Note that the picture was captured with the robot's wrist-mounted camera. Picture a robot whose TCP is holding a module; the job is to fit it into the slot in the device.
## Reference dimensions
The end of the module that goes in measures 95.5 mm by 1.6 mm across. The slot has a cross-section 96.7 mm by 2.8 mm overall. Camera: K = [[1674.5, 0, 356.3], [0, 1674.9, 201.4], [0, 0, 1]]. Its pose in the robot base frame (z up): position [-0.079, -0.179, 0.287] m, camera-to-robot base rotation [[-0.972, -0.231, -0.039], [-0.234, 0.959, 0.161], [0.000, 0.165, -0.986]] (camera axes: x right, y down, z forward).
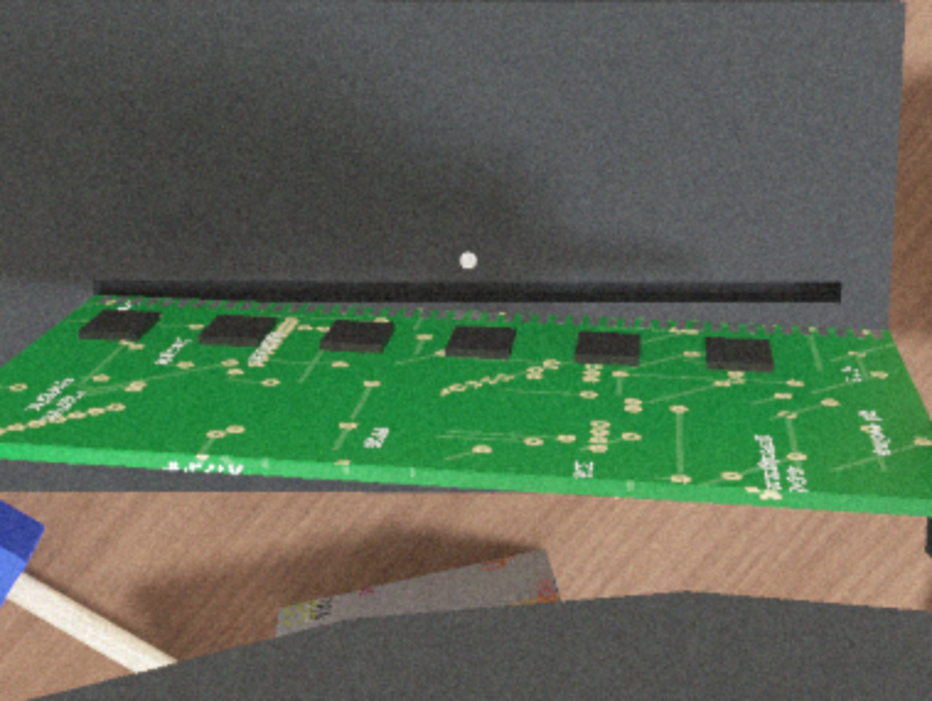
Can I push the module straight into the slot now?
No. Swing the module's tail end 10° right and 2° toward the top of the picture, pivoting on its leading end. Then push it straight in.
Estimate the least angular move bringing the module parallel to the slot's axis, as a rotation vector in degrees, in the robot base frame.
[4, -9, 0]
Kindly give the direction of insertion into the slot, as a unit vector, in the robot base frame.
[0.00, 0.00, -1.00]
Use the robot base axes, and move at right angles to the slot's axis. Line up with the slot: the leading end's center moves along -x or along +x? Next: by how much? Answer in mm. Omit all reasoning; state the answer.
0.1 mm -x
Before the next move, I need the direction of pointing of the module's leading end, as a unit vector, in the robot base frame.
[-0.16, -0.08, -0.98]
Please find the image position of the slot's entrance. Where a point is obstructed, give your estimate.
[467, 291]
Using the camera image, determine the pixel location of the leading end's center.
[475, 317]
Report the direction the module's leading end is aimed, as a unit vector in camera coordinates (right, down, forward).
[0.18, -0.20, 0.96]
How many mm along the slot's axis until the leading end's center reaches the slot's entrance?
Hard to tell from nearly end-on: probably 10 to 33 mm. A look from the side would help.
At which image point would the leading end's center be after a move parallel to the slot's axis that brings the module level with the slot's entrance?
[467, 290]
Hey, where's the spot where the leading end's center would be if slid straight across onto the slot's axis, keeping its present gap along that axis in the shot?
[475, 319]
